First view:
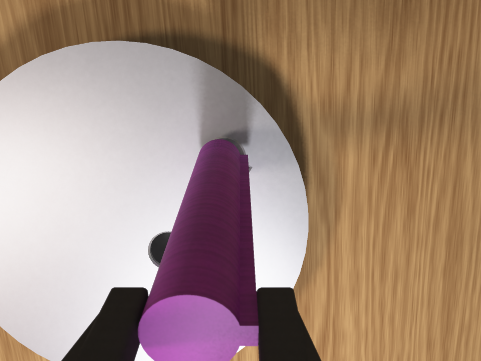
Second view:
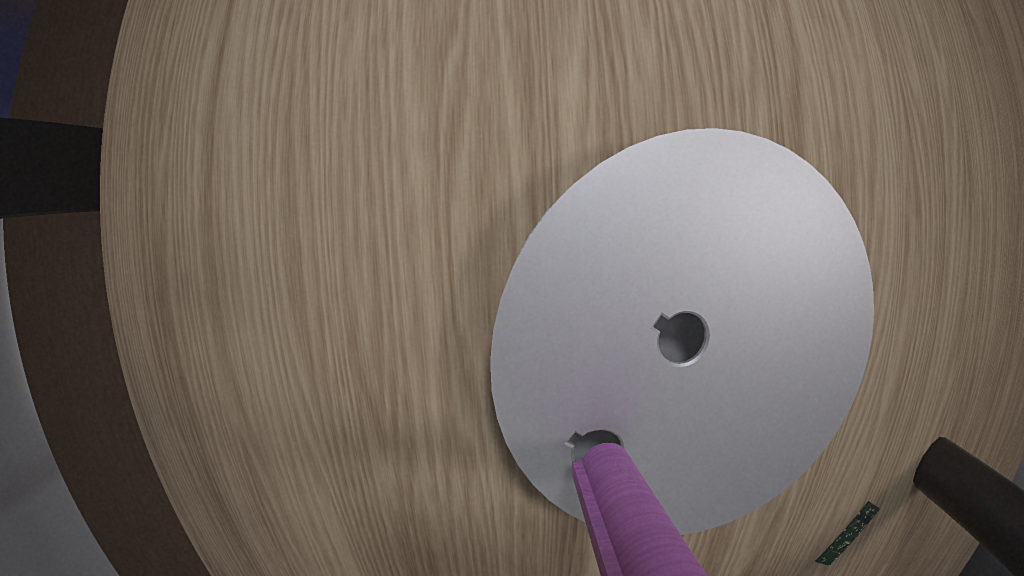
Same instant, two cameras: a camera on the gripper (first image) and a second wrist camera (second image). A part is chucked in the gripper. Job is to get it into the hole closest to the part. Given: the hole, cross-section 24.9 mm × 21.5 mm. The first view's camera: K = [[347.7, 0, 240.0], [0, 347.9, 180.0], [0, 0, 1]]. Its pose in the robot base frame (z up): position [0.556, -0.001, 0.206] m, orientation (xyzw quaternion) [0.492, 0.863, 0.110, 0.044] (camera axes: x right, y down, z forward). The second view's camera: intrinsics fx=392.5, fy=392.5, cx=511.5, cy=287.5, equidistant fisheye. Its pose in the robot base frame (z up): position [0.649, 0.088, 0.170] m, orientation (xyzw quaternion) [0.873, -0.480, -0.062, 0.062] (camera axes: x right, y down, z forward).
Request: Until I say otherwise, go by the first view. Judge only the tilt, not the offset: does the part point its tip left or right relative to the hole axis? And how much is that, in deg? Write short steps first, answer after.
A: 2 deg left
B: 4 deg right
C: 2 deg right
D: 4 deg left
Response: Tip at (219, 159)
50 mm back along its center line: (211, 205)
If it were straight, that would be at (215, 184)
The difference has a component of 4.4 px left
At about 2.79 px/mm, that's 4.4 / 2.79 = 1.6 mm
Its back end leans asin(1.6 / 50) = 2° that way, so its tip points right
=> C

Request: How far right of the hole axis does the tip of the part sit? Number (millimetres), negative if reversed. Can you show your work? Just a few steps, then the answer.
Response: Tip at (219, 159), hole at (223, 158)
Gap along the axis ≈ 8.9 mm
Pushed straight in, it lands at (220, 156)
Its miss has a component of 3.9 px left
Scale that way ≈ 1.92 px/mm
Offset = 3.9 / 1.92 = 2.0 mm
=> -2.0

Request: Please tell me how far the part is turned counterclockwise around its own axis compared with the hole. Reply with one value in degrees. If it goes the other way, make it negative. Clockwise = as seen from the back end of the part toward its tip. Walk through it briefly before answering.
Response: Across its tip, its midline runs from (194, 159) to (244, 159)
Matched to the hole, that would run from (197, 147) to (240, 171)
So it's rolled about 31° counterclockwise
=> 31

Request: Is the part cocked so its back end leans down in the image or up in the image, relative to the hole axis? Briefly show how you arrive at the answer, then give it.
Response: Tip at (219, 159)
50 mm back along its center line: (211, 205)
If it were straight, that would be at (215, 184)
The difference has a component of 21.2 px down in the image
At about 2.68 px/mm, that's 21.2 / 2.68 = 7.9 mm
Its back end leans asin(7.9 / 50) = 9° that way, so its tip points up in the image
=> Down
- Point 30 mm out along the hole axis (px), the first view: (222, 170)
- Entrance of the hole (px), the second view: (597, 452)
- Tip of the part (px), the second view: (605, 465)
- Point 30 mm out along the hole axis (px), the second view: (609, 495)
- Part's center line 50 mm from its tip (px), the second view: (638, 534)
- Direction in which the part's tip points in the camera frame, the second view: [0.01, -0.01, 1.00]
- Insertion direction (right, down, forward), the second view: [0.05, -0.17, 0.98]
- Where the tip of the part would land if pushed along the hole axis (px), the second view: (602, 454)
